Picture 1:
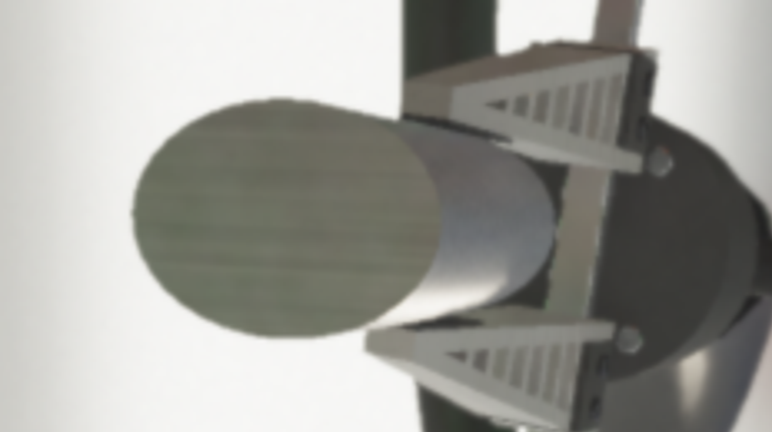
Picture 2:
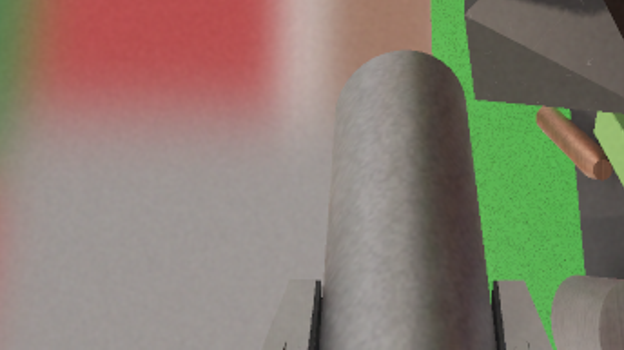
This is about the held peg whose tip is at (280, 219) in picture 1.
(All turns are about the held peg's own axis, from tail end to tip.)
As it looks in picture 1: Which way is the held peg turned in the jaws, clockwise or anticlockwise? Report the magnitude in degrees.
anticlockwise, 6°
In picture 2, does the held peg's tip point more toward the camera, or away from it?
away
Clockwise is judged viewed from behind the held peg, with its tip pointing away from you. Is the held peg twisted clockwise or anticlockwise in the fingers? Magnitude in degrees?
clockwise, 6°
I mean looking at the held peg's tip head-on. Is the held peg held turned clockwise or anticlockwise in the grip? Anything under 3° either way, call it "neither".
anticlockwise
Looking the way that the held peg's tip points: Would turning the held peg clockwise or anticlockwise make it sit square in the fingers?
anticlockwise
